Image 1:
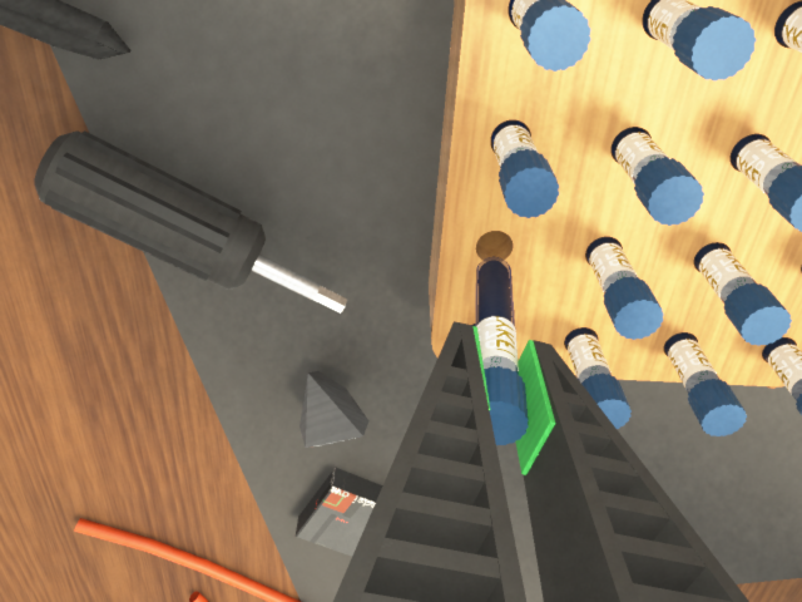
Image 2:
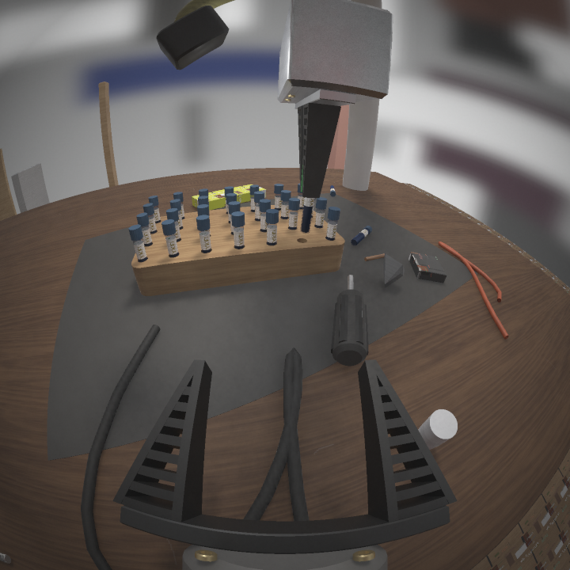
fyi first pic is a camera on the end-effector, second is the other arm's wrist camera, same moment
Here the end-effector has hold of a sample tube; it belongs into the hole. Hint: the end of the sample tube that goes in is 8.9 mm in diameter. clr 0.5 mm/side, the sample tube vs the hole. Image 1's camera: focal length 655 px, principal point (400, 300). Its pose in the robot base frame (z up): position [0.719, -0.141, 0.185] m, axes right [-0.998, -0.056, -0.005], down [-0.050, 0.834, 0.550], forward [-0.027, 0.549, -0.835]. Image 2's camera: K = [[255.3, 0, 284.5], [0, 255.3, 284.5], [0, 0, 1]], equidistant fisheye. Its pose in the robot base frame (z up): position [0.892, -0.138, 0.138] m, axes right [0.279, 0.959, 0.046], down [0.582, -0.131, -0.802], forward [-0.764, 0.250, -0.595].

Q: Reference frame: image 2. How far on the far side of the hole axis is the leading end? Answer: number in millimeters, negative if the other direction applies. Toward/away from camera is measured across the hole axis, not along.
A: -0.5
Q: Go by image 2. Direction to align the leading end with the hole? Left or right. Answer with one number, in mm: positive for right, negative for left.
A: -1.8
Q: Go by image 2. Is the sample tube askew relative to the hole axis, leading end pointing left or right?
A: Left
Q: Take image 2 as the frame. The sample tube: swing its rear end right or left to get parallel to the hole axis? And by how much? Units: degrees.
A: 2° left
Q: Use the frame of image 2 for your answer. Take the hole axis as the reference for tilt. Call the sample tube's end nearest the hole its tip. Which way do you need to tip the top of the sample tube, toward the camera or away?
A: away
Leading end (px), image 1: (493, 270)
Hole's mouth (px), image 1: (494, 247)
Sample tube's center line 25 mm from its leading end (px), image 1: (495, 326)
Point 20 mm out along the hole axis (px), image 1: (503, 287)
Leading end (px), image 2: (304, 231)
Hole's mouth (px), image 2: (302, 240)
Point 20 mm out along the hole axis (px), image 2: (303, 221)
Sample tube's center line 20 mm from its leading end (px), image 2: (307, 212)
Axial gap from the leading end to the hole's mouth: 9.8 mm
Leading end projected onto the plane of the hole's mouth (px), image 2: (304, 240)
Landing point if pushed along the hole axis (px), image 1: (489, 251)
